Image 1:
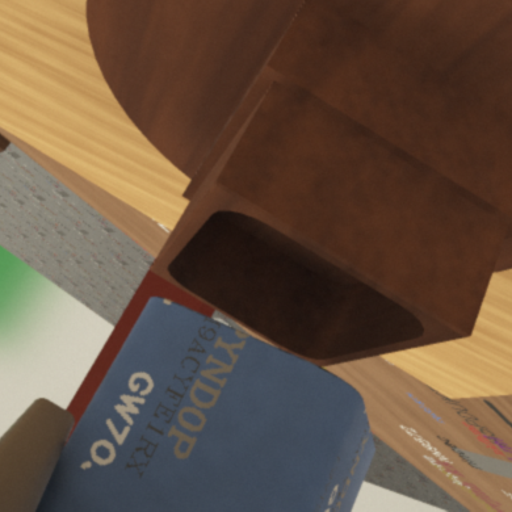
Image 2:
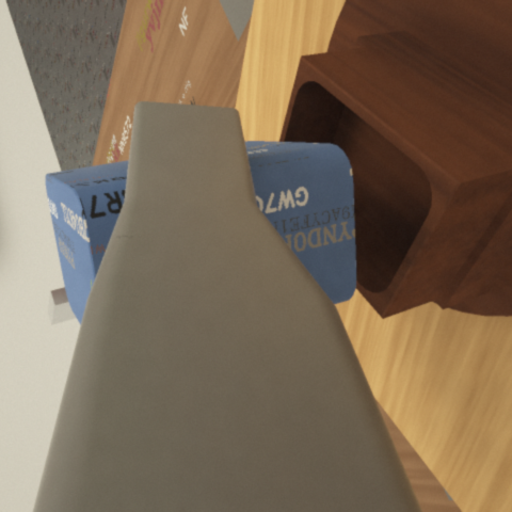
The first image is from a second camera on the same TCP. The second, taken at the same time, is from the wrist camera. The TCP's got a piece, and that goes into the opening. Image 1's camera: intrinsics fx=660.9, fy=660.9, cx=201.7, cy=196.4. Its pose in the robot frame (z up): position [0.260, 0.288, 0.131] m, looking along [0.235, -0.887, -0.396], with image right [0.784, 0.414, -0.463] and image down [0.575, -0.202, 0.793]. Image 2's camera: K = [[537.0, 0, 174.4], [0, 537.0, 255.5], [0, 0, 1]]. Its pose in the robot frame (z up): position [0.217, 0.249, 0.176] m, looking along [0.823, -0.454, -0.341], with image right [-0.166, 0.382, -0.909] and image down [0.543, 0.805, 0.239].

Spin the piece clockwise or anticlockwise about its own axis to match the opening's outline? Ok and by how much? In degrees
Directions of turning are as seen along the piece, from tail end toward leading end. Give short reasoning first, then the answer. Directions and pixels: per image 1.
Across its leading end, its midline runs from [184, 339] to [371, 426]
Matched to the opening, that would run from [181, 326] to [359, 432]
So it's rolled about 31° anticlockwise
=> 31° clockwise

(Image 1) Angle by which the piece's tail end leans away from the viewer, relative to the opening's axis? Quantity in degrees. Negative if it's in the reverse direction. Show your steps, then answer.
Leading end at [271, 379]
10 mm back along its center line: [242, 440]
If it were straight, that would be at [242, 440]
The difference has a component of 0.4 px away from the viewer
At about 0.87 px/mm, that's 0.4 / 0.87 = 0.5 mm
Its tail end leans asin(0.5 / 10) = 3° that way, so its leading end points toward the viewer
=> 3

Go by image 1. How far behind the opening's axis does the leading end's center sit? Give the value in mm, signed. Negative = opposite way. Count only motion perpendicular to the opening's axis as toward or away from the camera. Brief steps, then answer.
Image 1: leading end at [271, 379], opening at [276, 297]
Image 2: leading end at [291, 213], opening at [339, 185]
Let g be the gap along the axis, d the offset away from image 1's camera, and s the offset to the right in image 1
s ≈ 4.9 mm
In image 1 it looks 11.7 mm out along the axis: 0.95 g + 0.32 d - 0.01 s = 11.7
In image 2 it looks 3.7 mm across the axis (down is positive): -0.52 d + 0.86 s = 3.7
Solving: g = 12.0 mm, d = 1.0 mm
=> 1.0

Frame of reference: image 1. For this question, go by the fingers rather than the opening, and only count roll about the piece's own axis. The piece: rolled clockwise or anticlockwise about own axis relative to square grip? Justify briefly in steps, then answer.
Across its leading end, its midline runs from [184, 339] to [371, 426]
Square in the fingers, that would run from [181, 326] to [359, 432]
So it's rolled about 31° anticlockwise
=> anticlockwise
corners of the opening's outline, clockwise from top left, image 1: [225, 198], [444, 332], [309, 363], [161, 273]
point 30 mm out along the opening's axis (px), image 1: [189, 474]
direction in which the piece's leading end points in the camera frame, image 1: [0.47, -0.81, 0.35]
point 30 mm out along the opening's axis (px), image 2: [225, 213]
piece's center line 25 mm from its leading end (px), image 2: [191, 235]
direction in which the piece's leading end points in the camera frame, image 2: [0.93, -0.21, 0.31]
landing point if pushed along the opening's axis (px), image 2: [334, 202]
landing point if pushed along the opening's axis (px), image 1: [302, 312]
